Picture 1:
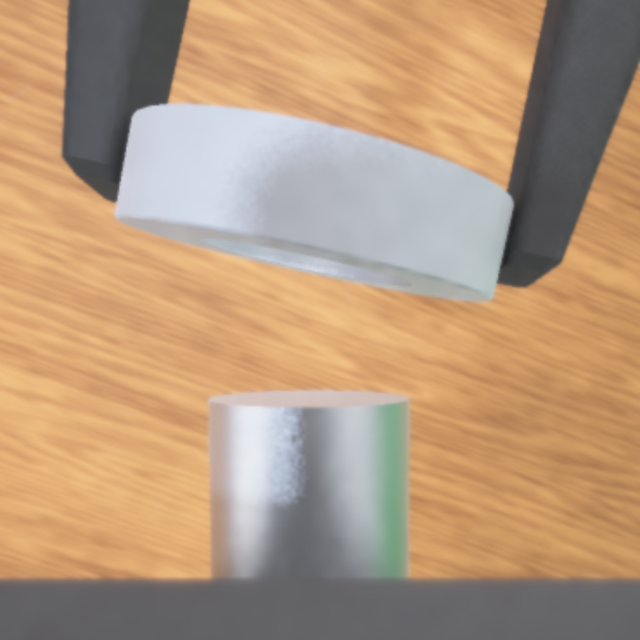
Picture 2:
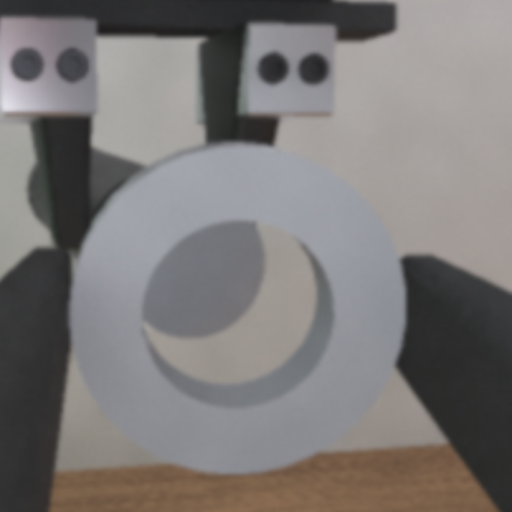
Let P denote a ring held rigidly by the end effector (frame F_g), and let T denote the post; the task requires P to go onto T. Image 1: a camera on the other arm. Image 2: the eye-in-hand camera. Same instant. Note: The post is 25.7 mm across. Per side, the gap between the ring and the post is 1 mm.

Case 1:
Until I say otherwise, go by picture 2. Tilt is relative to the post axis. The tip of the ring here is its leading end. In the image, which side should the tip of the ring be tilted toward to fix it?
Left
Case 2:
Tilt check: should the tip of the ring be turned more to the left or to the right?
left
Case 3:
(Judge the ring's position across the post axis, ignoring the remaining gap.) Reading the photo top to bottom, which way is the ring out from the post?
Toward the bottom
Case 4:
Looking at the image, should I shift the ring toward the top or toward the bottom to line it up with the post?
Shift it toward the top of the image.
